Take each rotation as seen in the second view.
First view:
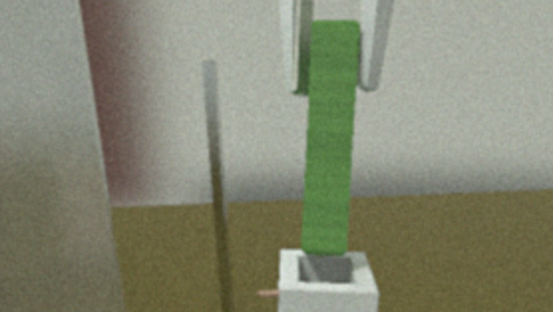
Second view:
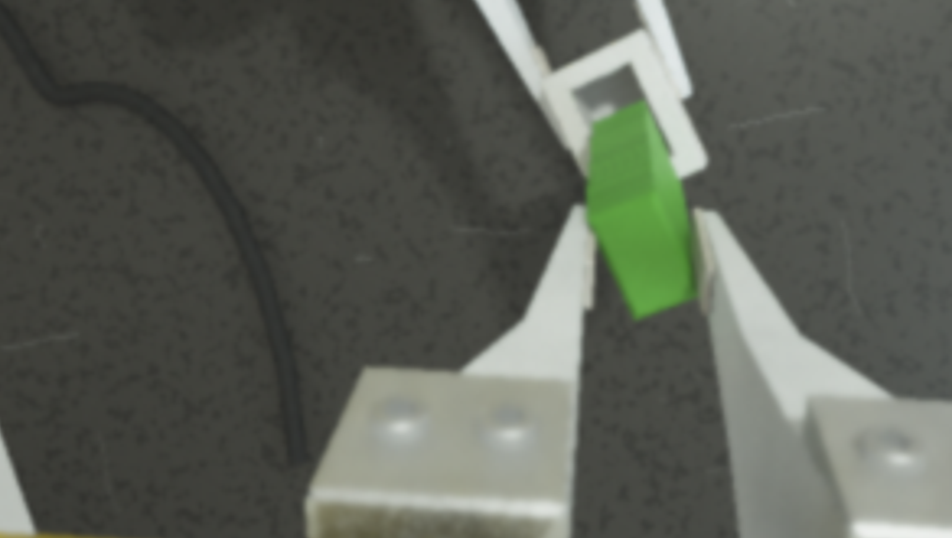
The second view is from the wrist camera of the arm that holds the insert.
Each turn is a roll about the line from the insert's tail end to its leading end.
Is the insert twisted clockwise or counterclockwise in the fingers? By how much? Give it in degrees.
counterclockwise, 27 deg
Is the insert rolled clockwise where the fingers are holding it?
no
